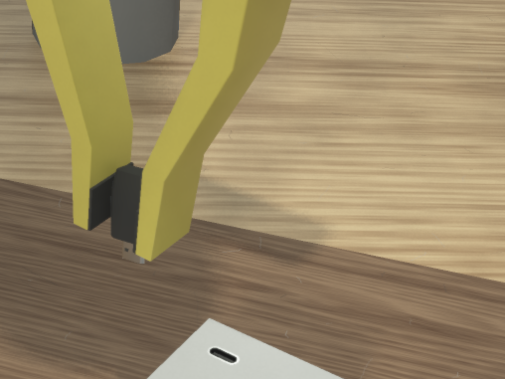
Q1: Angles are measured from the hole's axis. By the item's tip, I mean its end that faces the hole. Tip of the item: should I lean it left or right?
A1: Right.
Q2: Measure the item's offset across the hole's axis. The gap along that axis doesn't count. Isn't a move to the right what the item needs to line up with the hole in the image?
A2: Yes
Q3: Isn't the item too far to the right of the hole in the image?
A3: No
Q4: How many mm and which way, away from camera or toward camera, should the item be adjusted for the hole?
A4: 24 mm toward the camera.
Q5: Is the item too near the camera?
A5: No
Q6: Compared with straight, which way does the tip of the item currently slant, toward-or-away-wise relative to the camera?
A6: Toward the camera
